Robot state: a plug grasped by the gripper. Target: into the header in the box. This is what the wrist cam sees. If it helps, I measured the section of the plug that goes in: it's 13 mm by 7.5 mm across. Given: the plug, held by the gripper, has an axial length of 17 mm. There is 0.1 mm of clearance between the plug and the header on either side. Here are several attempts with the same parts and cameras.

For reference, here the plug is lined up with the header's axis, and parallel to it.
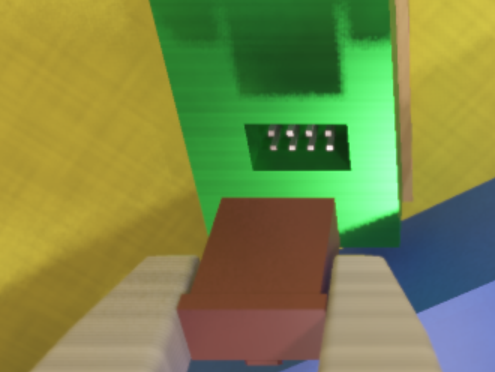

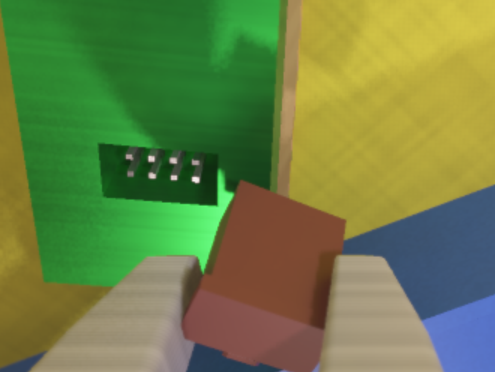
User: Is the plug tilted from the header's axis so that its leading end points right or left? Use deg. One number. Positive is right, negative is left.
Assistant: 2
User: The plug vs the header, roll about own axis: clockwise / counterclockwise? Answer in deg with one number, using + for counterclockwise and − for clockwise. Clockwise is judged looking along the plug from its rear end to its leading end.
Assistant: -19
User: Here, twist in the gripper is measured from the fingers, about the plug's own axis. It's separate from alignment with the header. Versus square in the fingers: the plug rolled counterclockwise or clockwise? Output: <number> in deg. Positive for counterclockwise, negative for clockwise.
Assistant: -28
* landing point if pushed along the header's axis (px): [285, 203]
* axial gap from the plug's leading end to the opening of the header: 3.1 mm

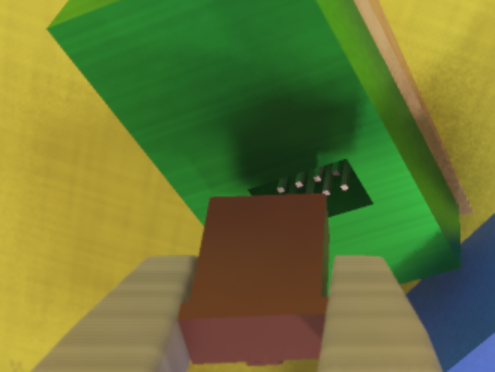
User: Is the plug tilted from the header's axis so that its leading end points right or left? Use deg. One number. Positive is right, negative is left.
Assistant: -5
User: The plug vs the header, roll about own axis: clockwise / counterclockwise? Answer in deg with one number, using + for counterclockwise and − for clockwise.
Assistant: -23
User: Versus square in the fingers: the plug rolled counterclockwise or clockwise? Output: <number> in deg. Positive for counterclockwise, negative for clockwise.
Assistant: -2
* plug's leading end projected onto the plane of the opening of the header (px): [277, 191]
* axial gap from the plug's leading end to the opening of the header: 4.1 mm

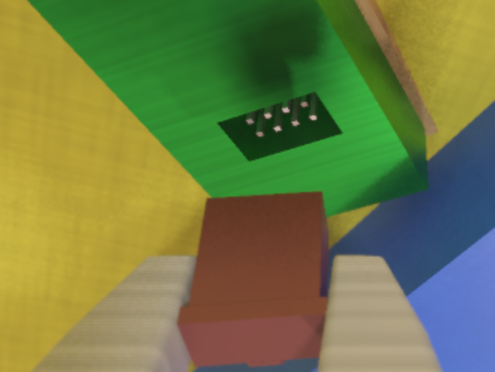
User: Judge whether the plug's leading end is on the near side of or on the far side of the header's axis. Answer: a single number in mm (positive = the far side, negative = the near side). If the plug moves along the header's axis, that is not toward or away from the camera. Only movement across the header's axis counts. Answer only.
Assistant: 3.2
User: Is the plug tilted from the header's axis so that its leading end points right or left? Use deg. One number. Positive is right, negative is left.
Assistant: -1
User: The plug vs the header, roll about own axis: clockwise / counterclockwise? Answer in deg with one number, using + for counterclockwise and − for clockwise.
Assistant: -20
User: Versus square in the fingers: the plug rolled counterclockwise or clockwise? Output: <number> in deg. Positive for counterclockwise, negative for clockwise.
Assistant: 0
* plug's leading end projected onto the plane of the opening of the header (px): [277, 145]
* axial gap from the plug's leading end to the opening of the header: 11.0 mm

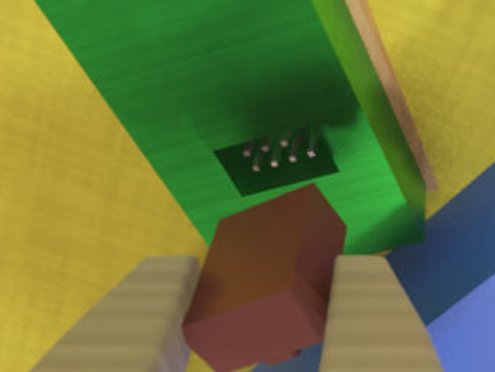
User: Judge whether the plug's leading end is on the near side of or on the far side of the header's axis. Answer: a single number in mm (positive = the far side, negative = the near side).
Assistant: 3.4
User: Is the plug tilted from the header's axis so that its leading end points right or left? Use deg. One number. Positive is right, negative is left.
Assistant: 1
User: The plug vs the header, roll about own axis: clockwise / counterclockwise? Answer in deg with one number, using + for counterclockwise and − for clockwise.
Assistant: 9
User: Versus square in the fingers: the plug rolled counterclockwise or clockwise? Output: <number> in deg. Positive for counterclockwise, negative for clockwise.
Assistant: 26
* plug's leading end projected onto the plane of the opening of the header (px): [291, 186]
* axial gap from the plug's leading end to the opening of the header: 6.3 mm

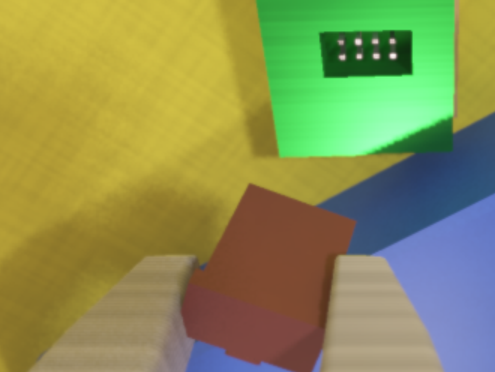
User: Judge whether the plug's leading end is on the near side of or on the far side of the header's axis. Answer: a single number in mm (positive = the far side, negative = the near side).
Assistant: 5.8
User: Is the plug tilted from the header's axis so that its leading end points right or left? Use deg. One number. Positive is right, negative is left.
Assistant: 10
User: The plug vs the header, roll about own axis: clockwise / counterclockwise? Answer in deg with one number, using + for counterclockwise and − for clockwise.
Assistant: -20
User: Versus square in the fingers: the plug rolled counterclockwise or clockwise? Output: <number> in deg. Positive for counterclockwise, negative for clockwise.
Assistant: -20
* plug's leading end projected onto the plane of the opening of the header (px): [315, 82]
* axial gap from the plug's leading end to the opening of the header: 30.5 mm

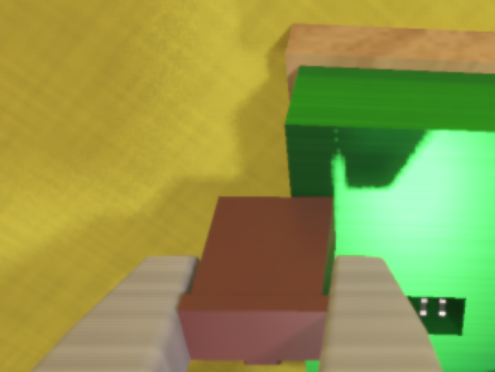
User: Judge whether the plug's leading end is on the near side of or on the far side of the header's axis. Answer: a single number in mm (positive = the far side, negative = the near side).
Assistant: -15.5
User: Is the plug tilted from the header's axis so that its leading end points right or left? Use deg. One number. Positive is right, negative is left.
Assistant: -1
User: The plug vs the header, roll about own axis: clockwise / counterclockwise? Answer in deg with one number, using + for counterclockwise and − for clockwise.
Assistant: 1
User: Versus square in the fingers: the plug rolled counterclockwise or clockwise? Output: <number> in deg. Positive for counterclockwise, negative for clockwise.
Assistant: -2
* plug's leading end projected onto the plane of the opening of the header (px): [280, 216]
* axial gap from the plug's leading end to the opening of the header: 0.3 mm

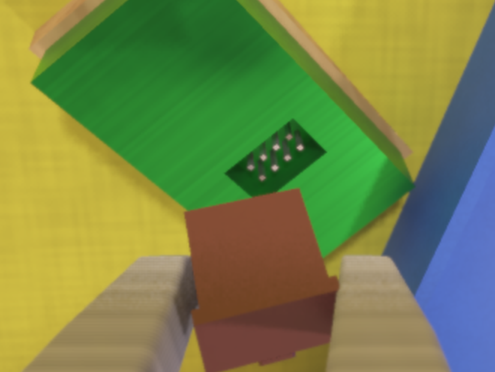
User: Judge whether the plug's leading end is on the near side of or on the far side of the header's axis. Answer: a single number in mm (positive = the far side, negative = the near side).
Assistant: -6.6
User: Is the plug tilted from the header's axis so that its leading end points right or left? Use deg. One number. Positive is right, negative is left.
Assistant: -6
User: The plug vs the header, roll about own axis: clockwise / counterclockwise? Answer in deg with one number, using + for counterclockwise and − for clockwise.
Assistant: -35
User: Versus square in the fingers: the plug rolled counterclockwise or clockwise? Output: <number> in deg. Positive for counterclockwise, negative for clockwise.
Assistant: -2
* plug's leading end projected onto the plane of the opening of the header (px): [240, 126]
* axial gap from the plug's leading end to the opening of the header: 24.6 mm
